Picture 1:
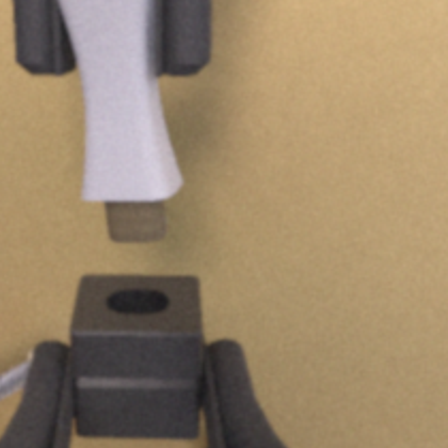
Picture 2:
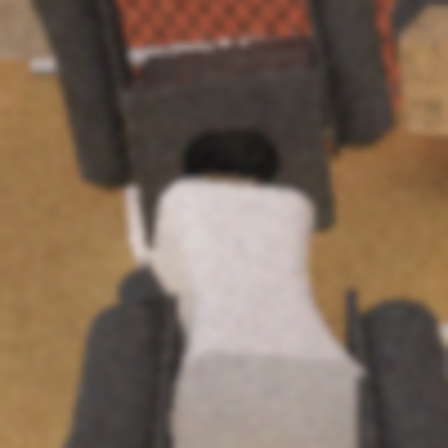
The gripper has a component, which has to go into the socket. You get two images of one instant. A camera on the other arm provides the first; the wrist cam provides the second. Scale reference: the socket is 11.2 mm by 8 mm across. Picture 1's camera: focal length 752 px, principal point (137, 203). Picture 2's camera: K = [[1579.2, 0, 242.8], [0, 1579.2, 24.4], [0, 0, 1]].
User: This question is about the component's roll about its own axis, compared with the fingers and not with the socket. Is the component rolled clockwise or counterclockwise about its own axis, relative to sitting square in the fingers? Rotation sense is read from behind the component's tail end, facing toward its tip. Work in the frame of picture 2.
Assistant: clockwise
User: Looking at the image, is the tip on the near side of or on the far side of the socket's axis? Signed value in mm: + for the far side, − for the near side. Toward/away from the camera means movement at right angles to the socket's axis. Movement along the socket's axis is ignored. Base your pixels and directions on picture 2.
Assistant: 1
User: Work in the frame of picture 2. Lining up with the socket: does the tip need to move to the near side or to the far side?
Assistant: near side
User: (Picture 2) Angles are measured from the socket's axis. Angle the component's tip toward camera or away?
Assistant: away
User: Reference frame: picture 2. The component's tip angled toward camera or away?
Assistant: toward
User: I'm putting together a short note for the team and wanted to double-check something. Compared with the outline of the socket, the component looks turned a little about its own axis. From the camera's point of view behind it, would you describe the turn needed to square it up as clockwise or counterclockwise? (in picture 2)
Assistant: Counterclockwise
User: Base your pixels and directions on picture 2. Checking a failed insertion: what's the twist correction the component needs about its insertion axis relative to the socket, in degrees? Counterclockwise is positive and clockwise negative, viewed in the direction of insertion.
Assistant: 16°
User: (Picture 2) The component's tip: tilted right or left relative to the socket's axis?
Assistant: left
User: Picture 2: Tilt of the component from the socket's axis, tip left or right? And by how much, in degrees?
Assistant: left, 8 degrees
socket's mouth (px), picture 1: (137, 301)
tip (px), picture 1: (138, 236)
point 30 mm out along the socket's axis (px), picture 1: (135, 138)
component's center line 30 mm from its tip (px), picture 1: (117, 56)
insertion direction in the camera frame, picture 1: [0.01, 0.90, 0.43]
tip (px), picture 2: (226, 206)
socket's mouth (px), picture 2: (230, 162)
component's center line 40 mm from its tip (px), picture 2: (267, 407)
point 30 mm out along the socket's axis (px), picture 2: (217, 246)
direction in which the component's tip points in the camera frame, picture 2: [-0.09, -0.30, 0.95]
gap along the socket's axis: 12 mm
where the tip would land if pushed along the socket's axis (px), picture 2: (230, 175)
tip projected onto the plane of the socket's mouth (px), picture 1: (138, 296)
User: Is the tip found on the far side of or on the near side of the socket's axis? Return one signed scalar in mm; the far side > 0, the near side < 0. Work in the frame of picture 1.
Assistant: 1
